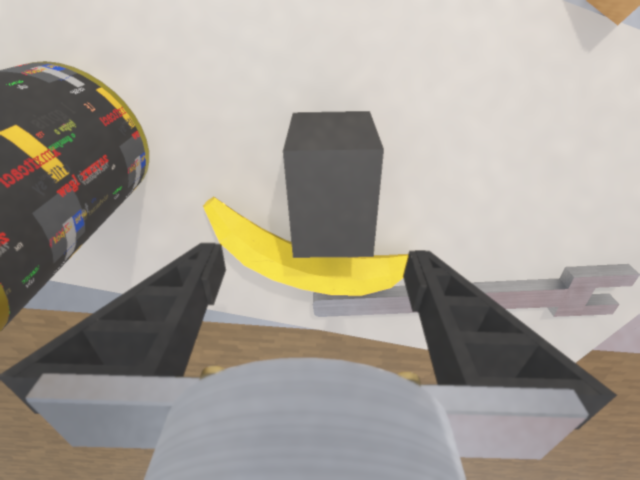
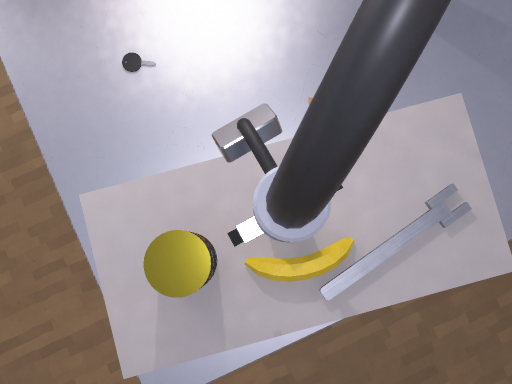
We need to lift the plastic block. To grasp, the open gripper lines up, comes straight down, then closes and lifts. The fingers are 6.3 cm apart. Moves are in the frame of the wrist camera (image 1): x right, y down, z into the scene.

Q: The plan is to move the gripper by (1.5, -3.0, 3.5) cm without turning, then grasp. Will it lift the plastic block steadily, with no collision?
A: Yes

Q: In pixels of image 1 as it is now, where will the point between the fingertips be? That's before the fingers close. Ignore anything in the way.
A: (348, 189)

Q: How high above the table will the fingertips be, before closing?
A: 4.1 cm

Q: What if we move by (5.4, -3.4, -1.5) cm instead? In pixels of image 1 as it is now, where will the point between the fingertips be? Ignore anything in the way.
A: (490, 150)

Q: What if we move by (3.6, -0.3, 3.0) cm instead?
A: (397, 250)

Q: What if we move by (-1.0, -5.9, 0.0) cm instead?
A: (287, 90)

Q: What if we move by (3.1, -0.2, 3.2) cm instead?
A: (385, 251)

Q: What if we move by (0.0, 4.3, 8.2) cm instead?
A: (317, 324)

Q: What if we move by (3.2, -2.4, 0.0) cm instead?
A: (408, 190)

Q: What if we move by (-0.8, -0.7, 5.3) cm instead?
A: (301, 239)
